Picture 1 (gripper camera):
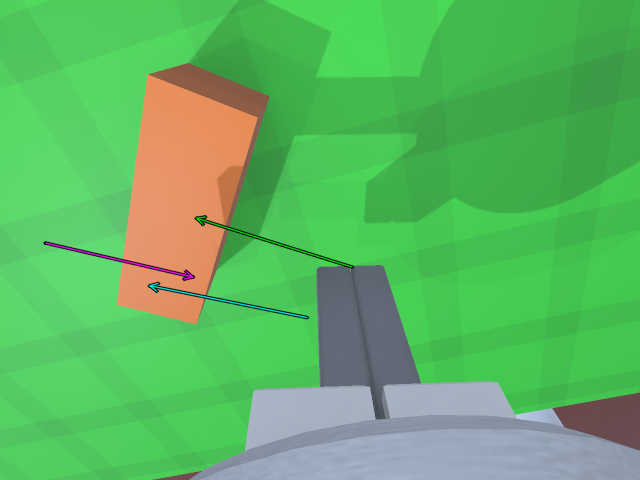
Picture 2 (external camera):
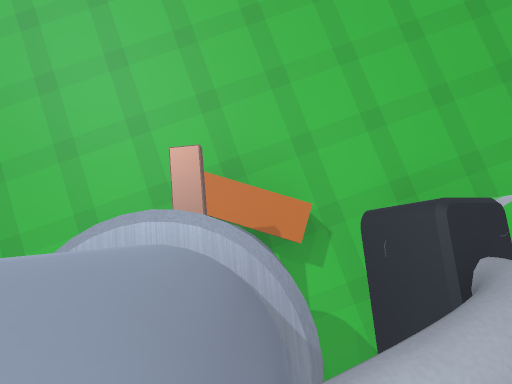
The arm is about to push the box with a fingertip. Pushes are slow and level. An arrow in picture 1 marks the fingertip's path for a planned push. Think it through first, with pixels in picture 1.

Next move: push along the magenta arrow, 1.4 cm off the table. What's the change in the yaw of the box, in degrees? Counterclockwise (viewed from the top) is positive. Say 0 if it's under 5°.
Center of mass: (192, 201)
Path: (45, 243) to (192, 277)
Looking along the push, its line passes 2.5 cm right of the center of mass.
Pushing on the right turns it counterclockwise.
Answer: 37
